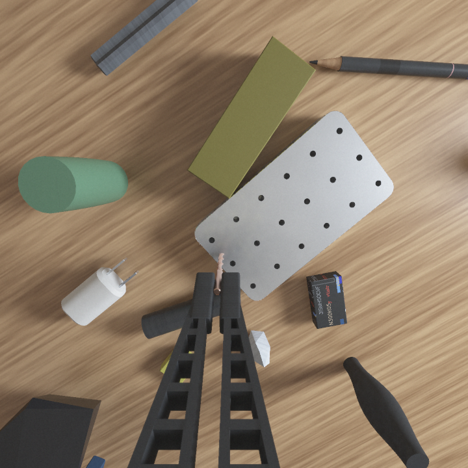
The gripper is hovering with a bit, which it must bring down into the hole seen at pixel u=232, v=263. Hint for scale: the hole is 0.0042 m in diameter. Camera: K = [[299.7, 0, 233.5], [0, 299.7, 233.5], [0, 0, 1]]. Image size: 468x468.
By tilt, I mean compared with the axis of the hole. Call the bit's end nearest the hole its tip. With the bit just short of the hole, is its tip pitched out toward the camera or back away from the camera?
Out toward the camera

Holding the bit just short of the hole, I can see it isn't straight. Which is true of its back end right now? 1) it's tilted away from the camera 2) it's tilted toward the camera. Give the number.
1

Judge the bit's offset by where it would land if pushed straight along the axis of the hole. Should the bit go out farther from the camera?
Yes

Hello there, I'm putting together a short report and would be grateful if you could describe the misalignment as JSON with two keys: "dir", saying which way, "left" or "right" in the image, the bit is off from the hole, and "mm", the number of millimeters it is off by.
{"dir": "left", "mm": 8}

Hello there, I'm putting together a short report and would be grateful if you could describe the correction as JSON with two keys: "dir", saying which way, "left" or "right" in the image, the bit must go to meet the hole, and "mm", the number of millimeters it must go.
{"dir": "right", "mm": 8}

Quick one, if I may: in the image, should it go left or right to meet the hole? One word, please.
right

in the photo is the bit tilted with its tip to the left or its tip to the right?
right
